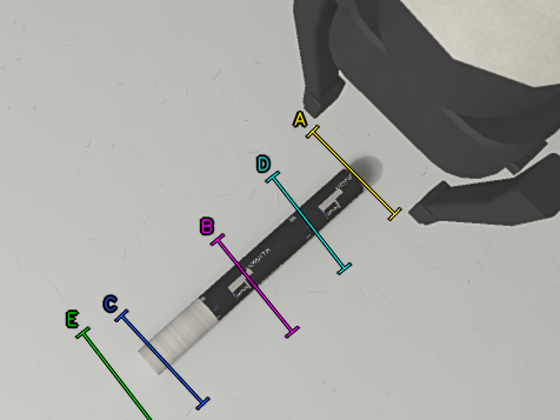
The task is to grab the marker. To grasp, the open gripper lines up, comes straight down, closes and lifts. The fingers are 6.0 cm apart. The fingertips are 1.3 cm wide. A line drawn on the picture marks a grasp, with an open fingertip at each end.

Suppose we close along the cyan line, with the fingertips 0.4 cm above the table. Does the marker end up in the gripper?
Yes
